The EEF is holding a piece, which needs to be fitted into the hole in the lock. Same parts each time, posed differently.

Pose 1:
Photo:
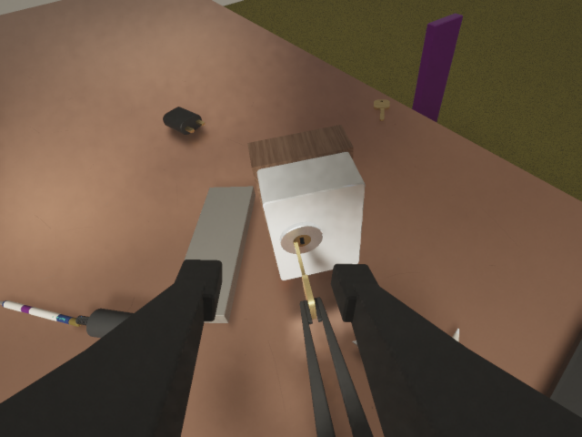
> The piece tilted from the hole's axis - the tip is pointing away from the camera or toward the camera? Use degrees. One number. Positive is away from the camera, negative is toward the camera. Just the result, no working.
0
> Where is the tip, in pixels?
[295, 242]

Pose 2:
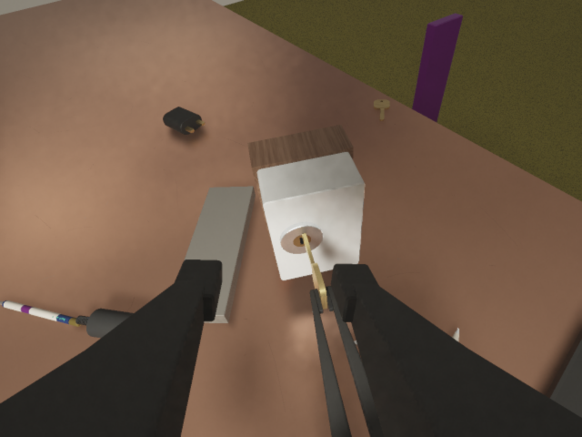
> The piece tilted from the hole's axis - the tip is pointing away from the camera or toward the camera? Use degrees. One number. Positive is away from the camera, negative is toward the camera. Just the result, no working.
3
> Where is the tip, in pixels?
[303, 234]

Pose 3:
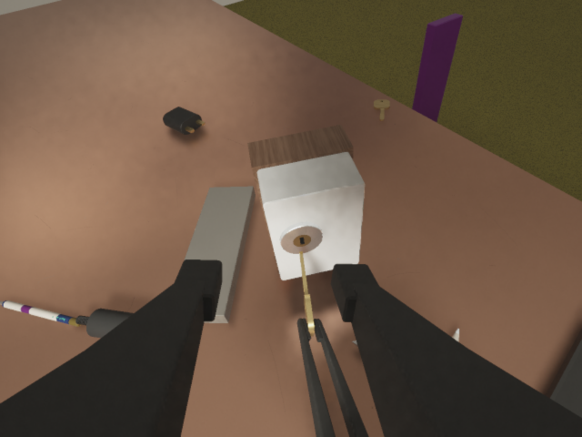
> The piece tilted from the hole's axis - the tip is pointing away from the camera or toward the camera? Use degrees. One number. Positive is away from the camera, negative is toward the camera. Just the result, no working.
-13
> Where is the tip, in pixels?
[300, 252]

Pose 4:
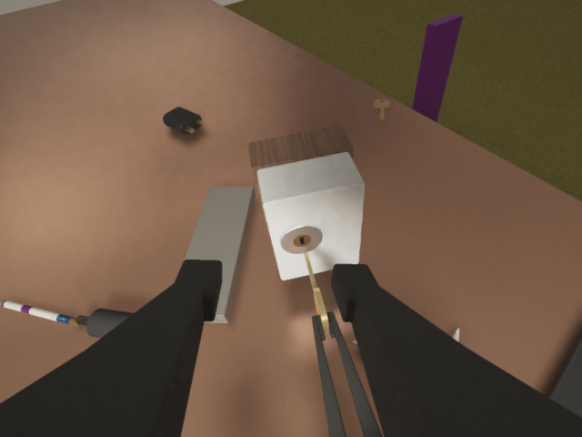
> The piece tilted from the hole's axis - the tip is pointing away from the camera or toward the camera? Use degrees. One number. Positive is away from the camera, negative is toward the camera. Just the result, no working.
0
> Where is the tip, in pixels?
[305, 253]

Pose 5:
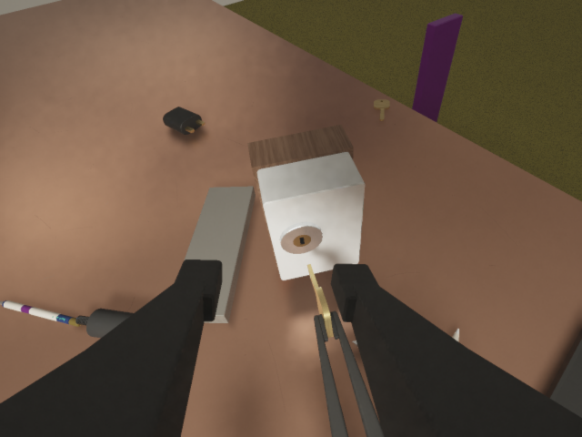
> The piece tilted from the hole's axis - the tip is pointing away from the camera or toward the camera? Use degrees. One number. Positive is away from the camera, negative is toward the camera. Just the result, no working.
18
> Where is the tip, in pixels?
[308, 265]

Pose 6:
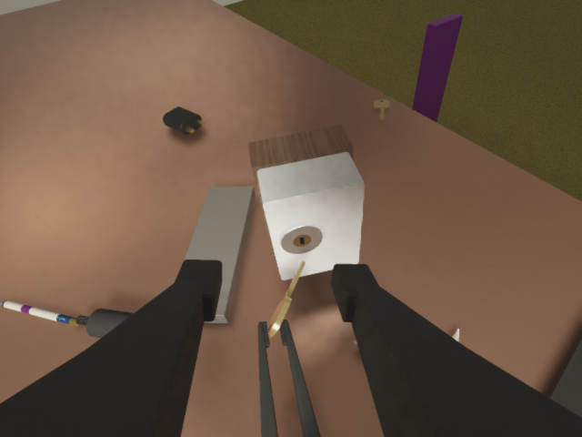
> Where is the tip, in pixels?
[303, 261]

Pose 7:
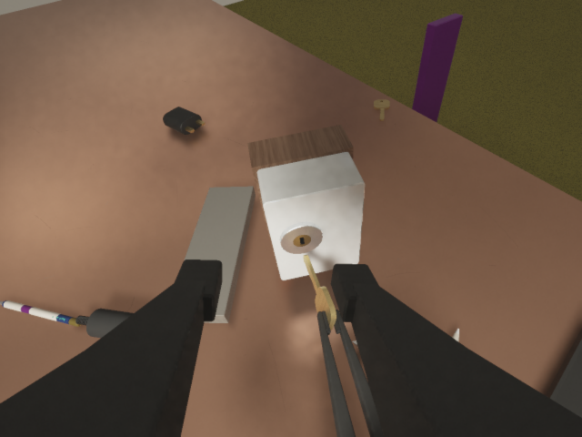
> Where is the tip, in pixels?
[304, 255]
